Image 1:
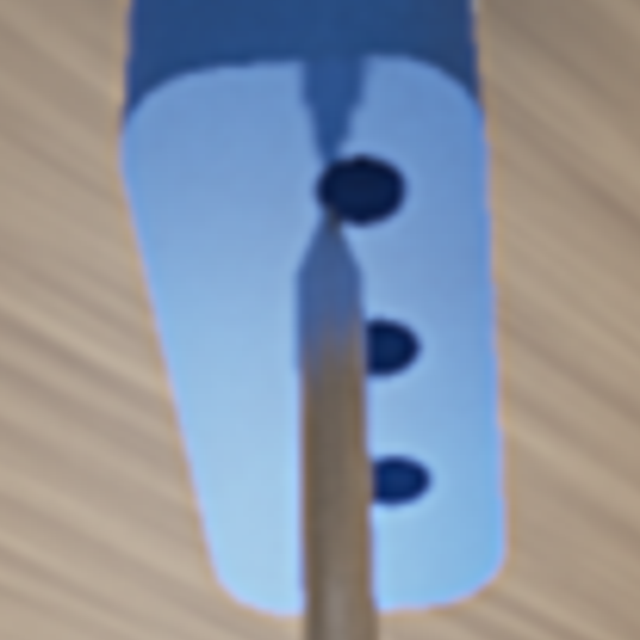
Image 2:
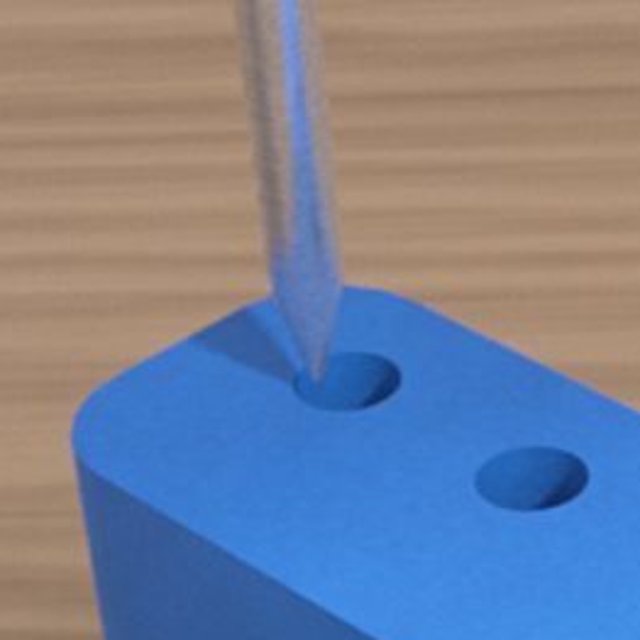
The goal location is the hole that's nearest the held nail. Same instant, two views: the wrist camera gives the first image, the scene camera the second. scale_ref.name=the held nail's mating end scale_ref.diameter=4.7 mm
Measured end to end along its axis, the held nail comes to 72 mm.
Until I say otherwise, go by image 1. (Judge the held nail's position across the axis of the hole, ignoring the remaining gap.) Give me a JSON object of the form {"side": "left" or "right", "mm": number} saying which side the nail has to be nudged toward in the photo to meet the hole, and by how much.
{"side": "right", "mm": 2}
